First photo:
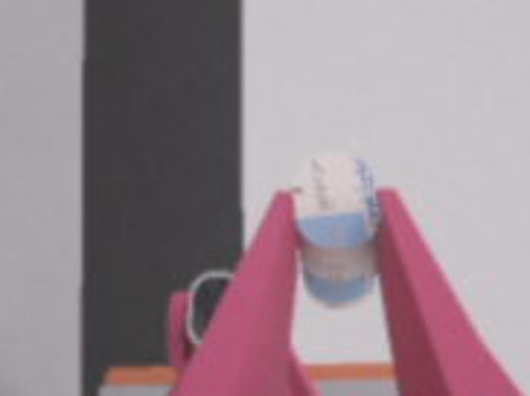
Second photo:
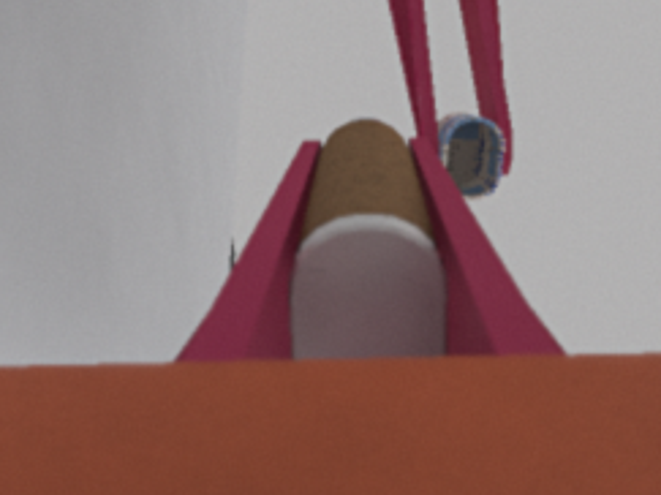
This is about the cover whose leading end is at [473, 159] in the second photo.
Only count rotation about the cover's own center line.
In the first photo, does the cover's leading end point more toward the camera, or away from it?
Away
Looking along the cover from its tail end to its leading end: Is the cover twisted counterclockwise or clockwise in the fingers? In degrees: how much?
6 degrees counterclockwise
